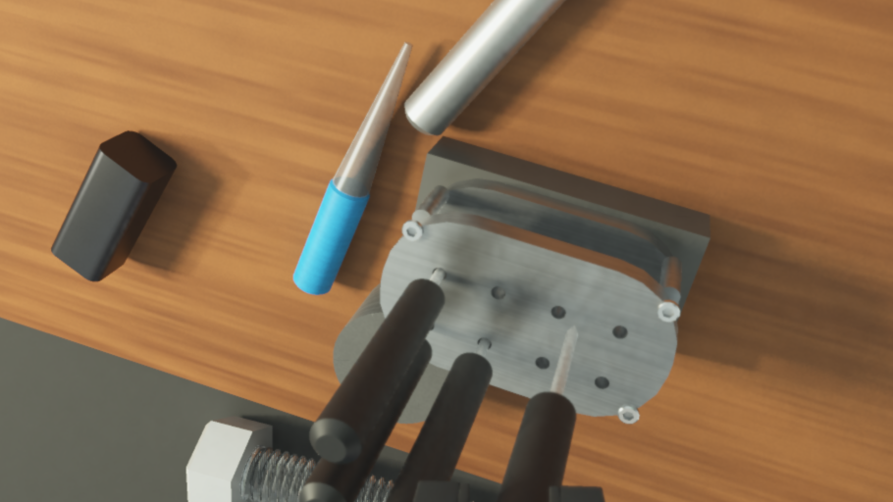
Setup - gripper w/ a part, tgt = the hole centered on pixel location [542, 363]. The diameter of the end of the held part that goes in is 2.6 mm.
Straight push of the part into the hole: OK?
No. Swing the part's tail end 2 degrees away from the viewer, pivoting on its tip. Move the part 5 mm to the left and 18 mm away from the viewer. Then guide it straight in.
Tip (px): (574,326)
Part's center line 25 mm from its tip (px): (559,382)
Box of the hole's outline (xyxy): [535, 356, 549, 369]
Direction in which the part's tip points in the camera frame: [0.26, -0.37, 0.89]
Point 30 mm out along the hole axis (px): (519,435)
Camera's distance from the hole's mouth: 21.7 cm
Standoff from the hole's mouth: 8 mm
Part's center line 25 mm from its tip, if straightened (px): (557,386)
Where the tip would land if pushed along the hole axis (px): (579,308)
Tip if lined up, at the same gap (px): (536,381)
